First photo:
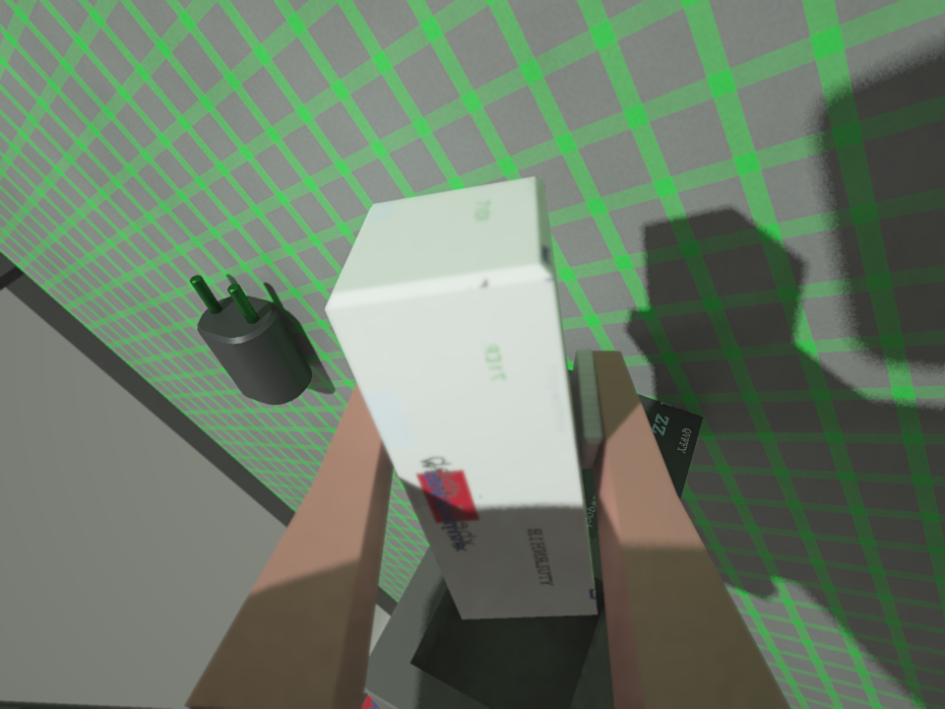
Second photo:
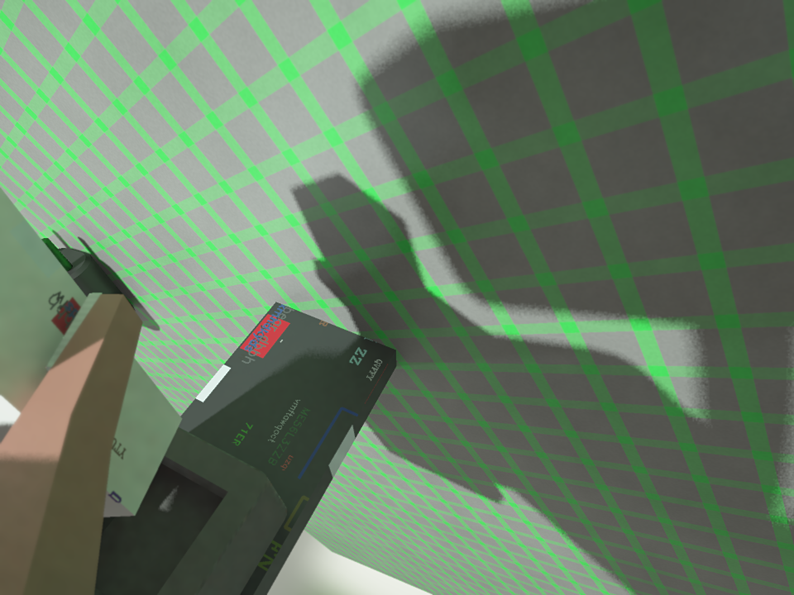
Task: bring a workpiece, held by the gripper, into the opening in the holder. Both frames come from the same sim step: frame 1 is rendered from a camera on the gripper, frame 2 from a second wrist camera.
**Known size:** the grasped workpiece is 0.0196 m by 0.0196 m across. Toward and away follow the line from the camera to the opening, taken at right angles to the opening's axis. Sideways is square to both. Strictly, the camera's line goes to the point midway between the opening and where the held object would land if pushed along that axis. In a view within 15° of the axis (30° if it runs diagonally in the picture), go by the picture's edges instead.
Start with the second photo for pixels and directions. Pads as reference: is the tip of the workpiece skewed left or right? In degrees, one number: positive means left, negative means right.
-11
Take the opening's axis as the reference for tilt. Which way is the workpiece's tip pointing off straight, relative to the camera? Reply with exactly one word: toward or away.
toward
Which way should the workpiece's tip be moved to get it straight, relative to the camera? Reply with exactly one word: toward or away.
away
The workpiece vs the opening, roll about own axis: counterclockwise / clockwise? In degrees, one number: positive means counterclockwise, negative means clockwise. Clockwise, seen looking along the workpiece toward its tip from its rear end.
24
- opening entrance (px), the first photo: [515, 623]
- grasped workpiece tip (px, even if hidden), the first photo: [528, 558]
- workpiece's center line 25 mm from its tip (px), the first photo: [501, 455]
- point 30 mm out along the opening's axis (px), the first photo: [525, 560]
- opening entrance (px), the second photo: [134, 522]
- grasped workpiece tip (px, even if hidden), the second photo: [116, 468]
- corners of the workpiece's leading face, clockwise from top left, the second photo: [100, 431], [178, 425], [135, 513], [46, 516]
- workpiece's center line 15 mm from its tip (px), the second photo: [66, 420]
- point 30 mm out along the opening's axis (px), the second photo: [51, 470]
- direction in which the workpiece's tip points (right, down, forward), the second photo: [0.20, 0.76, 0.62]
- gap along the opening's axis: 15.8 mm
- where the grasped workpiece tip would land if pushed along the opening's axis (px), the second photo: [151, 495]
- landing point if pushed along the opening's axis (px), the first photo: [523, 590]
